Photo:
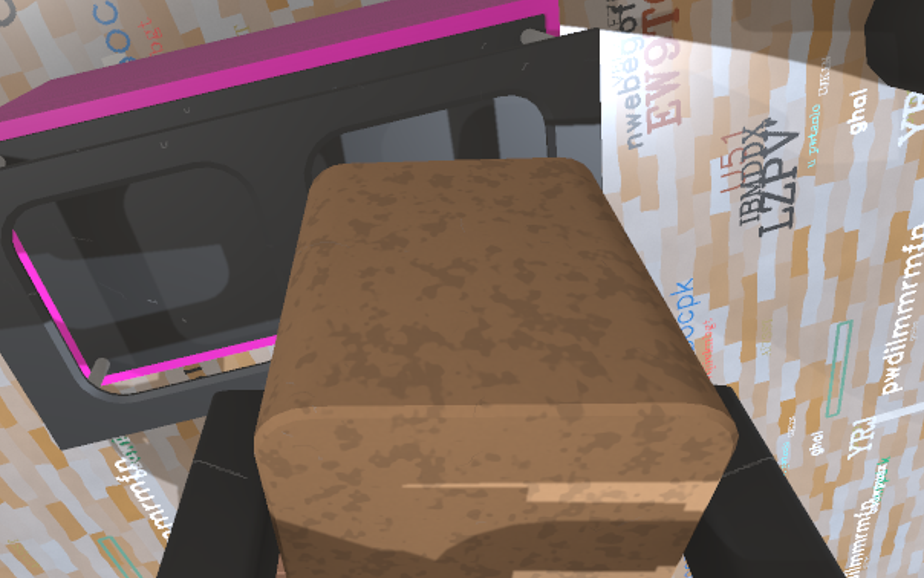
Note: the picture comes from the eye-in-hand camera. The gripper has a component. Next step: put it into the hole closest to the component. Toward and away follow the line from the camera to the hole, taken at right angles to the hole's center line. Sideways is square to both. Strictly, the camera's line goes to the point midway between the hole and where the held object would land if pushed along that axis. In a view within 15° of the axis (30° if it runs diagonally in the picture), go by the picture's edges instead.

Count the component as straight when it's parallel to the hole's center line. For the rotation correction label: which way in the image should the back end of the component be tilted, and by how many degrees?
Right, 11°

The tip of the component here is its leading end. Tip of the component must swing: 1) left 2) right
1

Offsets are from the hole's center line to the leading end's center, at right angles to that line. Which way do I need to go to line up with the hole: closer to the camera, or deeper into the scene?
Deeper into the scene.

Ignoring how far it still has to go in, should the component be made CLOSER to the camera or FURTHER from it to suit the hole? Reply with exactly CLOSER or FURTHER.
FURTHER

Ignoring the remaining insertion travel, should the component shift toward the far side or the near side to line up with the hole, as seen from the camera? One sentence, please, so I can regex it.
It should shift toward the far side.

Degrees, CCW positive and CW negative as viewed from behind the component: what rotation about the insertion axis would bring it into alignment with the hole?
9°

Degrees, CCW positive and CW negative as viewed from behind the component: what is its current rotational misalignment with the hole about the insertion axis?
-9°

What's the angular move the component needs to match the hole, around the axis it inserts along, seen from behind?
9 degrees counterclockwise

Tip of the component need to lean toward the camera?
No

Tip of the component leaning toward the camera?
Yes

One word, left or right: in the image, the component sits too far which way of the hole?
left

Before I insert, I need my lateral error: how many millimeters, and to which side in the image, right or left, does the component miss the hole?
4.3 mm, left
